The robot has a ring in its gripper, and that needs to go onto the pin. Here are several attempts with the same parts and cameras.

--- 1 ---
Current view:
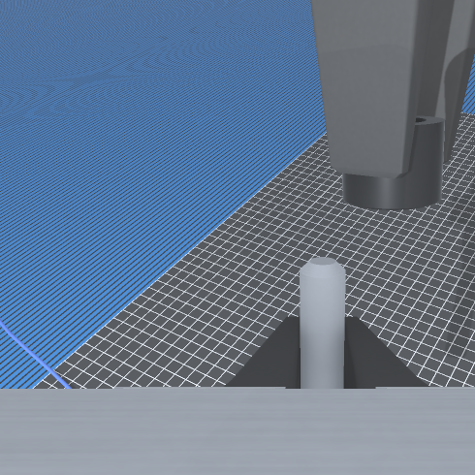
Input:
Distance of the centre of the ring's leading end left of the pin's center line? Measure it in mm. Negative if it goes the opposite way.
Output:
-11.8

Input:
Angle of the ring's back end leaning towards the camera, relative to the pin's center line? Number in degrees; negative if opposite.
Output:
+1

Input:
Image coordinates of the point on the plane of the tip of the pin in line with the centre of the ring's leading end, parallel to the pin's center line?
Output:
[389, 250]

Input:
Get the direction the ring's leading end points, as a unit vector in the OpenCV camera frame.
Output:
[0.03, 0.94, 0.34]

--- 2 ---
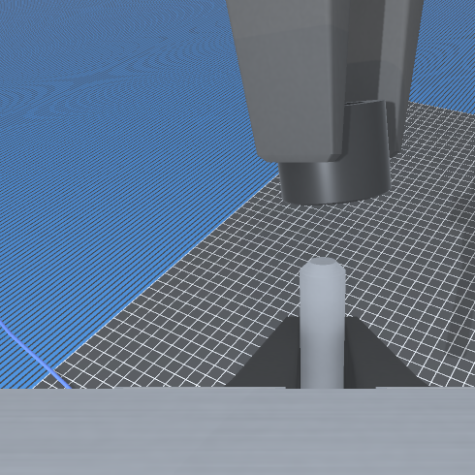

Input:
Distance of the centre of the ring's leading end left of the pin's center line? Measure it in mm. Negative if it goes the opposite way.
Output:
-2.2

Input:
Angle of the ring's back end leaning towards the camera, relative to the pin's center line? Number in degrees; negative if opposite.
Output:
-1

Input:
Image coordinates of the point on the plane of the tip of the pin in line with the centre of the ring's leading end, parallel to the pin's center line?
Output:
[335, 269]

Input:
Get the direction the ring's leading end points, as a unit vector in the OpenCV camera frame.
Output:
[0.11, 0.95, 0.29]

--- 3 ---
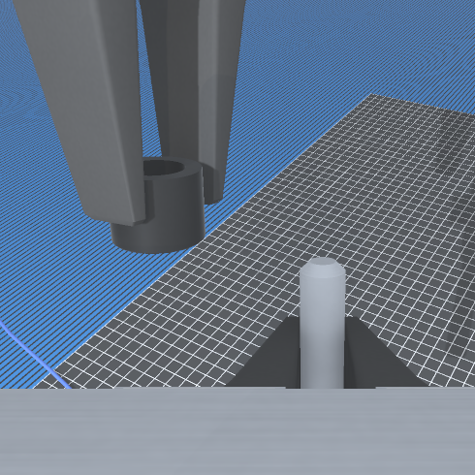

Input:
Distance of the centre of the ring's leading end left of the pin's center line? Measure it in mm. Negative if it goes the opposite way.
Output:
+29.4

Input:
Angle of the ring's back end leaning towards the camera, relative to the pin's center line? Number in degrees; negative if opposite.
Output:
+6

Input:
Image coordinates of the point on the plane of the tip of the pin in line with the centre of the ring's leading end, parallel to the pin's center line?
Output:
[159, 242]

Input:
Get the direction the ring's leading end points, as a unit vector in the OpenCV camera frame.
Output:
[-0.03, 0.91, 0.41]

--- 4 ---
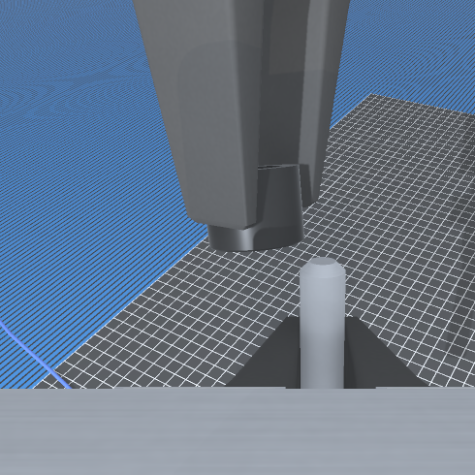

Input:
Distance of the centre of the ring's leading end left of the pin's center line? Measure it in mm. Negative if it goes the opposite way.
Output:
+11.6

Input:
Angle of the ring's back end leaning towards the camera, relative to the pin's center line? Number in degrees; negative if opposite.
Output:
-6

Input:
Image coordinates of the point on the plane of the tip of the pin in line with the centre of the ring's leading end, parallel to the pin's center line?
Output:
[257, 249]

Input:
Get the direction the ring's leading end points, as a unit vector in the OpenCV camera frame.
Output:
[0.07, 0.97, 0.22]

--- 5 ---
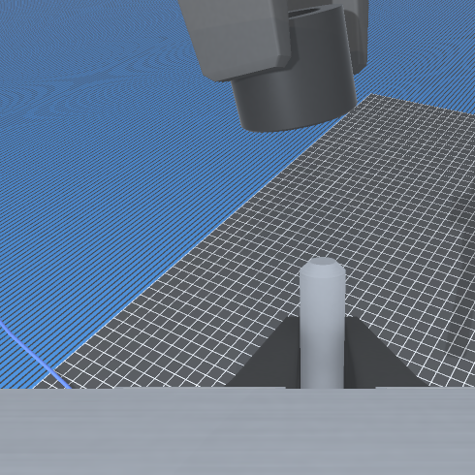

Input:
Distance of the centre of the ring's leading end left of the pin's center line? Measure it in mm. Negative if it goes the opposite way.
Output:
+3.8

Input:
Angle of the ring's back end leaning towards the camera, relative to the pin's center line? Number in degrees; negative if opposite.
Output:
+9

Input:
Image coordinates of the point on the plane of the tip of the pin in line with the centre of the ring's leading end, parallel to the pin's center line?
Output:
[300, 274]

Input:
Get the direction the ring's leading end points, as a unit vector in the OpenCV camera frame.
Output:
[0.18, 0.87, 0.45]

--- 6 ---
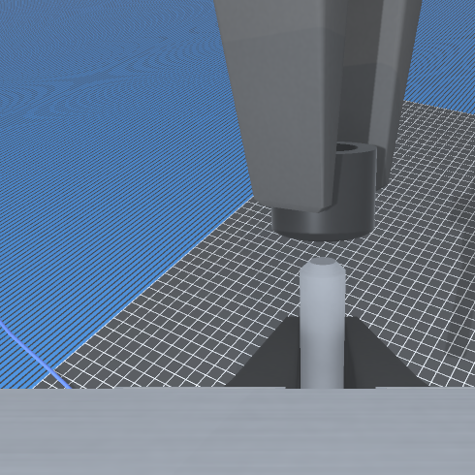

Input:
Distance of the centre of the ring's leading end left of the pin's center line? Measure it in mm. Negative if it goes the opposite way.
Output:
0.0

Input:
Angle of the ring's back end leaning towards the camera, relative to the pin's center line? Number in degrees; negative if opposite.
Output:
0

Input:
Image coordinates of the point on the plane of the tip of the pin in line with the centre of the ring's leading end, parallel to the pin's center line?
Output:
[322, 260]

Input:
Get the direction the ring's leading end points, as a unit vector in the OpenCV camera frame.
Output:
[0.00, 0.95, 0.32]

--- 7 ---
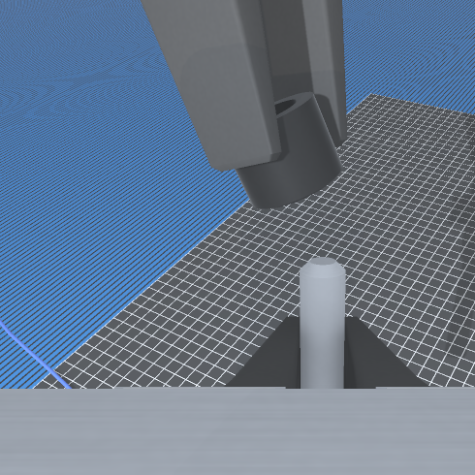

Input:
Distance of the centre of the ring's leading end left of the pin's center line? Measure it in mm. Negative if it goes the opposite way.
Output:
+4.4

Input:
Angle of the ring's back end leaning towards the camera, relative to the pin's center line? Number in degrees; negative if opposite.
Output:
+7

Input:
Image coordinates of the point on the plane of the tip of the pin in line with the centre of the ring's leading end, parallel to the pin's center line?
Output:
[297, 249]

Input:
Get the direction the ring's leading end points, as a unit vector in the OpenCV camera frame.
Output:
[0.38, 0.83, 0.41]

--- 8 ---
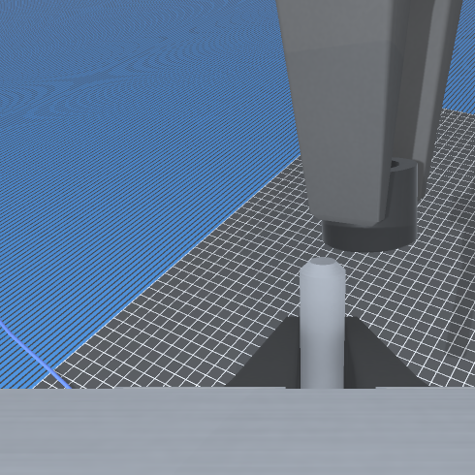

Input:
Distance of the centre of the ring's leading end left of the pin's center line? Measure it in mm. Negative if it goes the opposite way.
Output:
-8.3

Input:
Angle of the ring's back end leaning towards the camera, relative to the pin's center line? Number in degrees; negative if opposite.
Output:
+1

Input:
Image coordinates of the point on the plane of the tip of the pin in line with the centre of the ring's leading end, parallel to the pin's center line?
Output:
[369, 248]

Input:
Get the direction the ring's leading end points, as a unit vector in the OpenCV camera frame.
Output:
[0.06, 0.94, 0.33]
